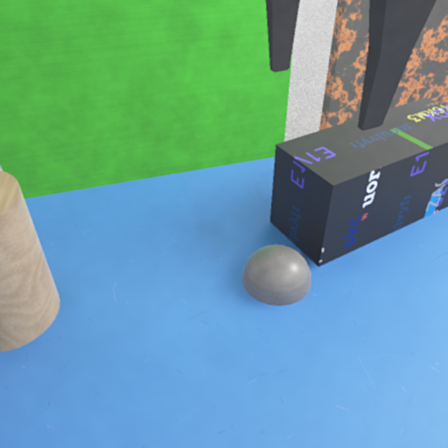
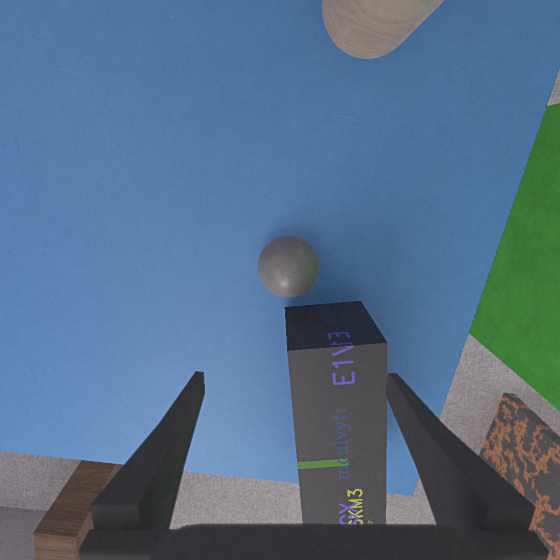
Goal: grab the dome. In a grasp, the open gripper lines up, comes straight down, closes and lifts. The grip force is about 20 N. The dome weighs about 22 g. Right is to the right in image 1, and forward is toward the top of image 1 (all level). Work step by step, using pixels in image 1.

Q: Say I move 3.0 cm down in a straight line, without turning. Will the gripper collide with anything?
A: Path of the gripper's tip: (319, 95) to (312, 142)
Height above the table: 14.3 cm to 11.3 cm
Nothing is in the way.
Answer: No.
